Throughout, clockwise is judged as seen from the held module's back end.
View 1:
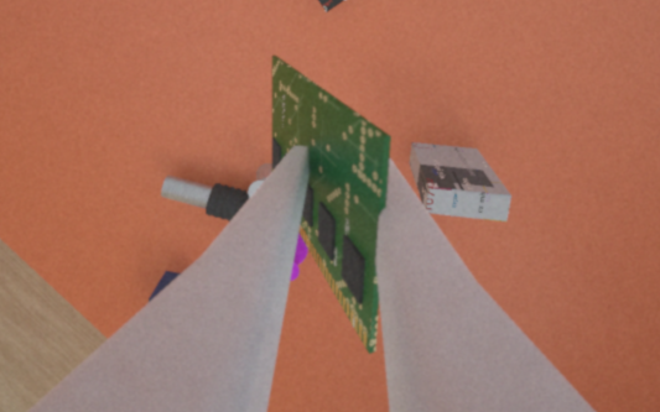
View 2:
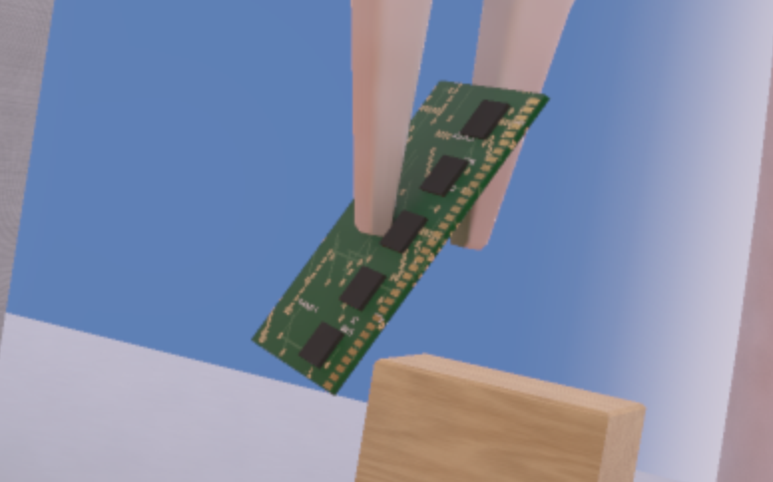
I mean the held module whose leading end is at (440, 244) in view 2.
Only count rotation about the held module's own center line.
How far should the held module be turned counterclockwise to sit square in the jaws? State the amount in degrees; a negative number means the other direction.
-28
